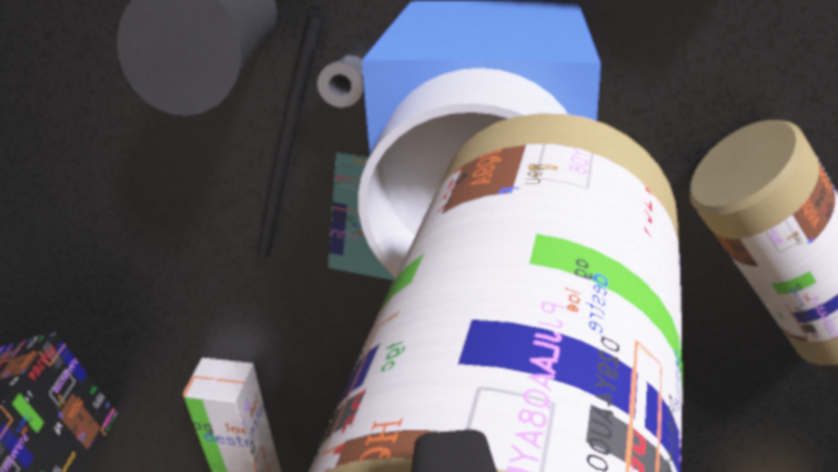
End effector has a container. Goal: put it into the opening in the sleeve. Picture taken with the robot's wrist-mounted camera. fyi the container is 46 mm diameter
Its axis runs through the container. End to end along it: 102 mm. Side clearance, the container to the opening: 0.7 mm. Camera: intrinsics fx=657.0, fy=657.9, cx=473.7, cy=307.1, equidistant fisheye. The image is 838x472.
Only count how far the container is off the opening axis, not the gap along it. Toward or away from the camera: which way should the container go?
Away from the camera

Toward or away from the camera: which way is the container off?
Toward the camera

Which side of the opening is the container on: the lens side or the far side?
the lens side

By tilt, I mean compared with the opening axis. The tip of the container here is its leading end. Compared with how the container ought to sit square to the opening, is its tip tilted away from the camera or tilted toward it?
Toward it

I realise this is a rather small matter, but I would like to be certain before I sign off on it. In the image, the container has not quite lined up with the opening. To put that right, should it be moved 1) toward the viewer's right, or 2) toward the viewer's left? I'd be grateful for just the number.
2

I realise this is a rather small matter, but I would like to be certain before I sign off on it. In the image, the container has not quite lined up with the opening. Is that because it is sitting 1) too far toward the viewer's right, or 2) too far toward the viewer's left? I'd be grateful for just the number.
1

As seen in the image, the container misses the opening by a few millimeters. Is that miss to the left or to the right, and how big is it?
To the right, 17.1 mm

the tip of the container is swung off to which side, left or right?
right
